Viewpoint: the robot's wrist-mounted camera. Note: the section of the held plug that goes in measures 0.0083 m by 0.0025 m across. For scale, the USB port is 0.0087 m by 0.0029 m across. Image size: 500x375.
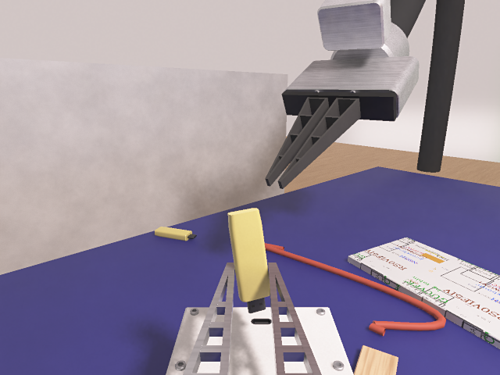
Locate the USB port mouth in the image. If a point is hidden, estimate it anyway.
(261, 321)

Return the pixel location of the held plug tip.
(257, 310)

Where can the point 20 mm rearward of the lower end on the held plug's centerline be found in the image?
(251, 268)

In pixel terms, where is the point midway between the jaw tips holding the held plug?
(251, 266)

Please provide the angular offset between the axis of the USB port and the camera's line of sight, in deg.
52

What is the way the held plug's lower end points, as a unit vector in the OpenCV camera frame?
[0.13, 0.98, 0.13]

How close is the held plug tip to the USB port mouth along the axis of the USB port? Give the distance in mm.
12.7 mm

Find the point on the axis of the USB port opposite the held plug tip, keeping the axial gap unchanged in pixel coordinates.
(261, 298)

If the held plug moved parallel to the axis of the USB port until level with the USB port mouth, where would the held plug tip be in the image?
(257, 334)

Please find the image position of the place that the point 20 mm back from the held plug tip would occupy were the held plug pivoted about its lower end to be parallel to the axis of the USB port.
(257, 271)

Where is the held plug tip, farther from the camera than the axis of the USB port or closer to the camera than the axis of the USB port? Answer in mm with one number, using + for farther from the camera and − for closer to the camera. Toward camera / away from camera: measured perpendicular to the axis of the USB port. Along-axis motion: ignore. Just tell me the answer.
-9.1

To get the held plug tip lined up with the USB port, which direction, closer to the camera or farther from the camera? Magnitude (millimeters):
9.1 mm farther

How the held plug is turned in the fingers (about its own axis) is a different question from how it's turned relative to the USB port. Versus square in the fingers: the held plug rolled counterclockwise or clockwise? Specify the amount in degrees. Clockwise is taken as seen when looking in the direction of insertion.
15 degrees counterclockwise

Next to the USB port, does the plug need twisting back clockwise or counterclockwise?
clockwise

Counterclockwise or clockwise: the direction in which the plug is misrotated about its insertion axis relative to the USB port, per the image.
counterclockwise

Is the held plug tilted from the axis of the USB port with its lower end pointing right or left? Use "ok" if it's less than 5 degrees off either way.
right

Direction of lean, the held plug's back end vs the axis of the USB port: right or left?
left

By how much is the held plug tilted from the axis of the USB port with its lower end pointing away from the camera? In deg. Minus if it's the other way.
-8

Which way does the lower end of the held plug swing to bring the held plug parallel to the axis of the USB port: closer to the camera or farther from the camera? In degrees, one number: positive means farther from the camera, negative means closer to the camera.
8
